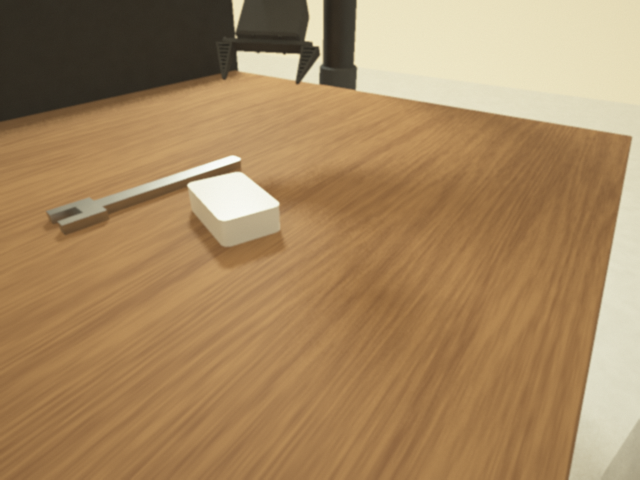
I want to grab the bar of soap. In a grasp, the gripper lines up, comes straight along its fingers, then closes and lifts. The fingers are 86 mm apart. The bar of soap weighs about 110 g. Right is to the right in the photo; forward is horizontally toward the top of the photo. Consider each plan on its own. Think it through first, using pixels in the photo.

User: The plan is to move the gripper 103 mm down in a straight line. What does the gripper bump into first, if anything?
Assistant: Path of the gripper's tip: (259, 81) to (264, 163)
Height above the table: 98 mm to -6 mm
After 97 mm, a finger hits the table at (299, 162).
Answer: The table

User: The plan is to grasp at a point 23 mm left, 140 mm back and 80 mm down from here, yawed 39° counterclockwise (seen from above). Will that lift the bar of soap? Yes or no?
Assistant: Open fingertips: (181, 203) and (265, 186)
Their height above the table: 18 mm
Way in: clear.
The fingers overlap it by 16 mm from their tips.
Width at the pads: 59 mm
Once gripped, the pads press on it head-on.
Weight: about 110 g
Center of mass: (232, 206)
The pads can hold that.
Answer: Yes

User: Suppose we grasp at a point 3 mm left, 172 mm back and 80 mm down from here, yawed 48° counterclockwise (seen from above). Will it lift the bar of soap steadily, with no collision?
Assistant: Open fingertips: (196, 223) and (279, 198)
Their height above the table: 17 mm
Way in: clear.
The fingers overlap it by 17 mm from their tips.
Width at the pads: 59 mm
Once gripped, the pads press on it head-on.
Weight: about 110 g
Center of mass: (232, 206)
The pads can hold that.
Answer: Yes.

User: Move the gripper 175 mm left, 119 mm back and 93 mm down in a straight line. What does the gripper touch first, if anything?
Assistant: Path of the gripper's tip: (259, 81) to (85, 195)
Height above the table: 98 mm to 4 mm
After 213 mm, a finger hits the wrench at (140, 190).
Answer: The wrench

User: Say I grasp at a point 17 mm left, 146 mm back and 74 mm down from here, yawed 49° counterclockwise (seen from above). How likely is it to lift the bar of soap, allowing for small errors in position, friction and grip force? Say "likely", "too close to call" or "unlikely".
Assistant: Open fingertips: (187, 204) and (266, 182)
Their height above the table: 23 mm
Way in: clear.
The fingers overlap it by 8 mm from their tips.
Width at the pads: 59 mm
Once gripped, the pads press on it about 5° from head-on.
Weight: about 110 g
Center of mass: (232, 206)
The pads can hold that.
Answer: likely
